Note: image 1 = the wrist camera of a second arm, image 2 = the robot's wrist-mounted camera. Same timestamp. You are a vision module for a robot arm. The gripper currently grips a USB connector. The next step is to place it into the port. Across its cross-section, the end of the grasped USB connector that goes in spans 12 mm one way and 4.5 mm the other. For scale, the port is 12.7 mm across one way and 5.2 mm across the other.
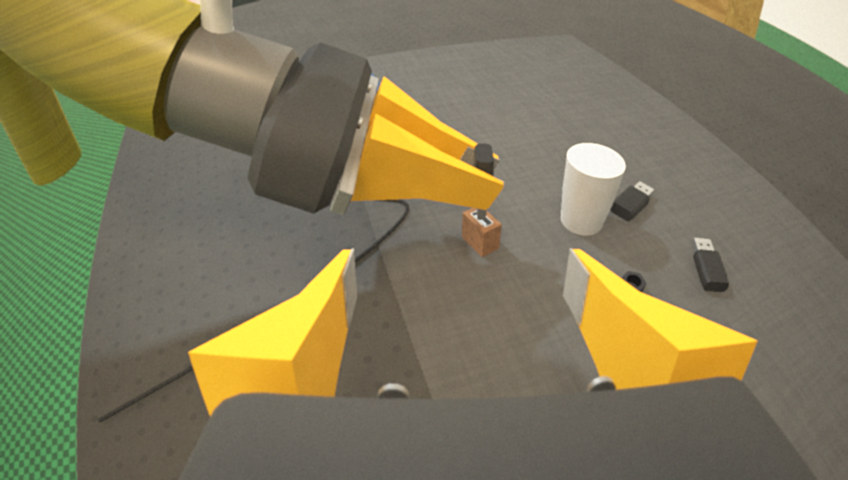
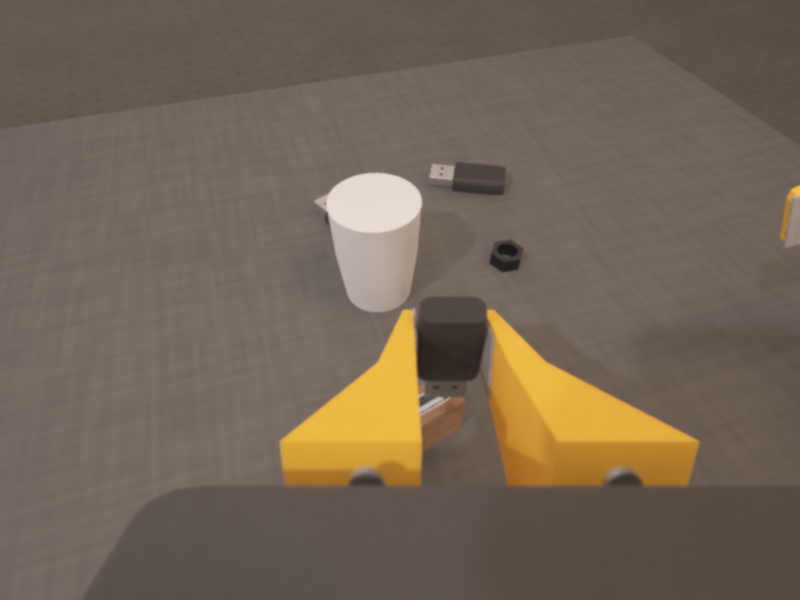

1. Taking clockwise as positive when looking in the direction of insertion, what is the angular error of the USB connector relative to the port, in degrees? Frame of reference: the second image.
32.6°

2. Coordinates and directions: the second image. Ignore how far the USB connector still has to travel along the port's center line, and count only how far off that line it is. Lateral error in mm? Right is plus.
4.5 mm

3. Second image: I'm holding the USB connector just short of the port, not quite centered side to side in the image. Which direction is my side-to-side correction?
Leftward.

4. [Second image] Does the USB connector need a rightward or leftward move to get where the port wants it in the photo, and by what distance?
Leftward, 4.5 mm

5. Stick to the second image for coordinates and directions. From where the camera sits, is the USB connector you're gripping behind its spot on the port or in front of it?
In front

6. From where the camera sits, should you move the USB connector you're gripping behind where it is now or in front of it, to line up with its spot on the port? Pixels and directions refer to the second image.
Behind

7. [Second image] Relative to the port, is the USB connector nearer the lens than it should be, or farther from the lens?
Nearer
